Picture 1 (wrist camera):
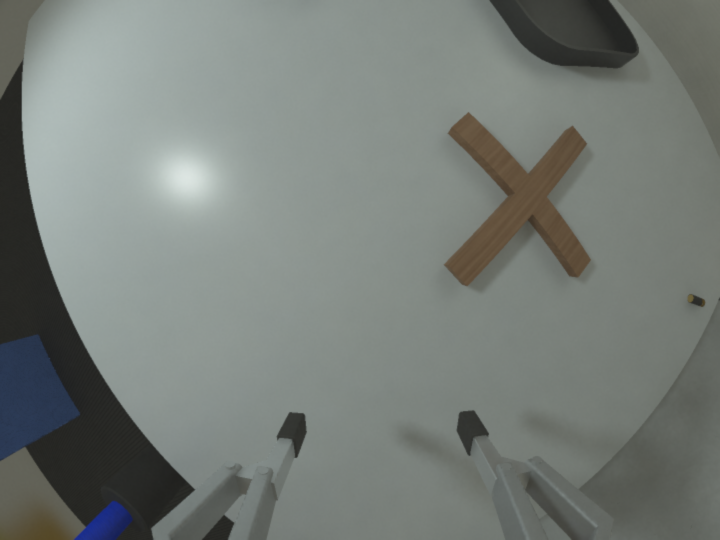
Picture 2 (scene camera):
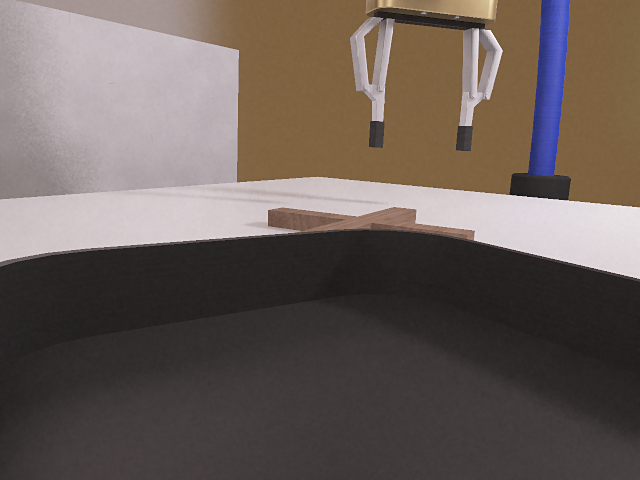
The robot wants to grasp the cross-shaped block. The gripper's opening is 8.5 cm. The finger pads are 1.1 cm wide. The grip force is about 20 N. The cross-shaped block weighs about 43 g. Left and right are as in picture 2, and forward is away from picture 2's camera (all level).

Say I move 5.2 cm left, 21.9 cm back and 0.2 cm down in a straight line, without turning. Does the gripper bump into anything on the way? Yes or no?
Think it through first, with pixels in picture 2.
Path of the gripper's tip: [420, 149] to [398, 158]
Height above the table: 5.9 cm to 5.8 cm
Nothing is in the way.
Answer: No
